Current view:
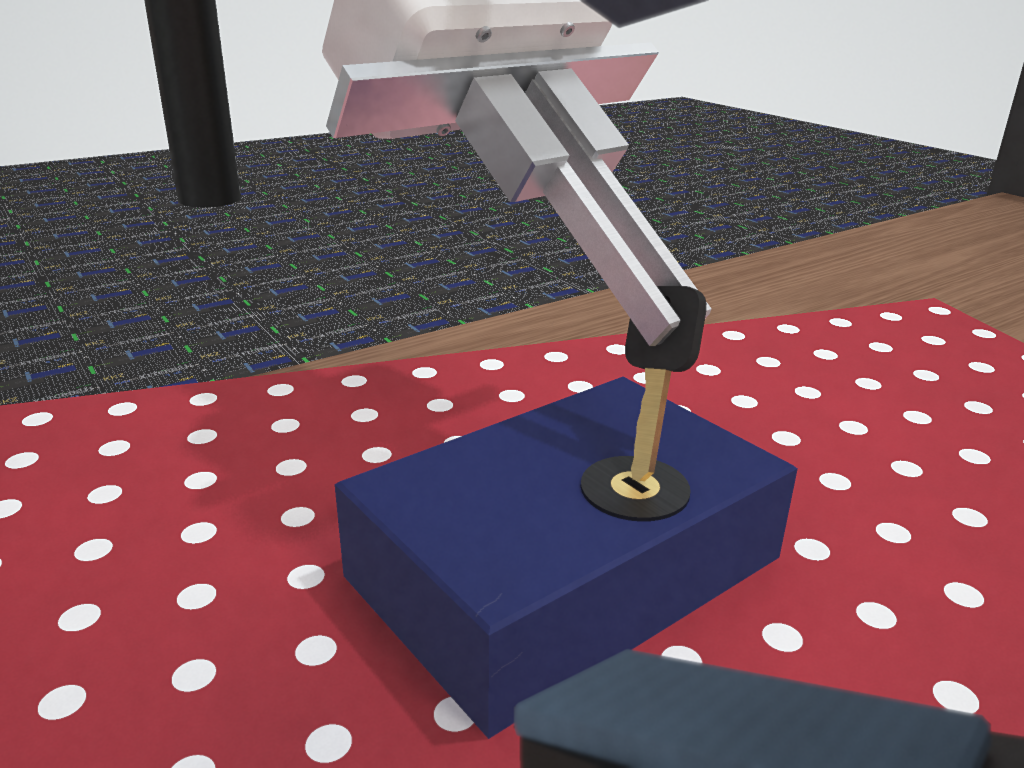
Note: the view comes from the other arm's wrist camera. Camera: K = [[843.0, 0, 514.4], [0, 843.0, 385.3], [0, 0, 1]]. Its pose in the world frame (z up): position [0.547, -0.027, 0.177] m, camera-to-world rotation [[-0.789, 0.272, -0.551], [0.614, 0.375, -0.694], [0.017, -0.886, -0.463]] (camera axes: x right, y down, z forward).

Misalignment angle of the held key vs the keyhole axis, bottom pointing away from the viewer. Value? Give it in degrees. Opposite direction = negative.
-32

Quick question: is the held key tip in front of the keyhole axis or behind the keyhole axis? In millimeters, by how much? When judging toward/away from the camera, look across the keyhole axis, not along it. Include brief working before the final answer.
Bottom at (638, 480), keyhole at (635, 484)
Gap along the axis ≈ 1.1 mm
Pushed straight in, it lands at (638, 483)
Its miss has a component of 1.7 px away from the viewer
Scale that way ≈ 1.9 px/mm
Offset = 1.7 / 1.9 = 0.9 mm
Answer: behind, 0.9 mm

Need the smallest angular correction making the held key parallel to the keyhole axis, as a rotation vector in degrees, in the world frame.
[-18, 27, 0]

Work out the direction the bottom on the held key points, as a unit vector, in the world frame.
[0.44, 0.30, -0.85]

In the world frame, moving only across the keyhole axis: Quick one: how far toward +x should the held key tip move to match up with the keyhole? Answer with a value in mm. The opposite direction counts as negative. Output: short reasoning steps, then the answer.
Move to the right ≈ -0.8 mm, along [-0.66, 0.75, 0.00]
Move away from the viewer ≈ -0.9 mm, along [-0.75, -0.66, 0.00]
x: -0.8 × -0.66 + -0.9 × -0.75 = 1.2 mm
Answer: 1.2

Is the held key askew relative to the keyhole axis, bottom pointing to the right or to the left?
left
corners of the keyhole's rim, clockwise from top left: (620, 480), (628, 476), (650, 489), (642, 493)
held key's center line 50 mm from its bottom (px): (667, 313)
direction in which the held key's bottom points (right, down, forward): [-0.18, 0.98, -0.06]
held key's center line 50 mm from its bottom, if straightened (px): (654, 323)
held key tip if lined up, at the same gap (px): (635, 481)
